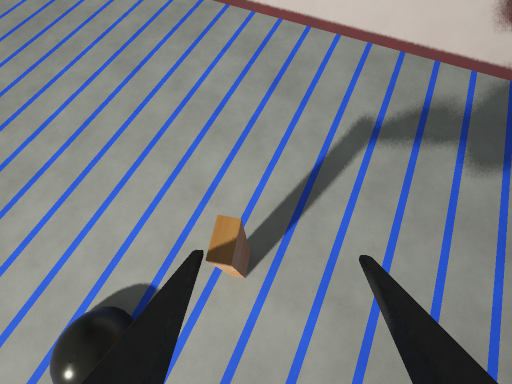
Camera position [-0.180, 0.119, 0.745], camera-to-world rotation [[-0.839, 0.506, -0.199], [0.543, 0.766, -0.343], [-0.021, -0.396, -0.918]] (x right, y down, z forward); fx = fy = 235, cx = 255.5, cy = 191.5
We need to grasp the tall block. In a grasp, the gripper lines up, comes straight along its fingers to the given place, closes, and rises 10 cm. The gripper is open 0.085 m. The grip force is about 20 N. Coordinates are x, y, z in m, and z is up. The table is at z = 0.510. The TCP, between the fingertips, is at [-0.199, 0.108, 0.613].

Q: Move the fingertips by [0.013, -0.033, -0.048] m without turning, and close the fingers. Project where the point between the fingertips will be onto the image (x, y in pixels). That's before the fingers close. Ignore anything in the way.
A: [236, 236]

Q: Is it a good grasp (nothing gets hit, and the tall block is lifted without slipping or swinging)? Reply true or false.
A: true
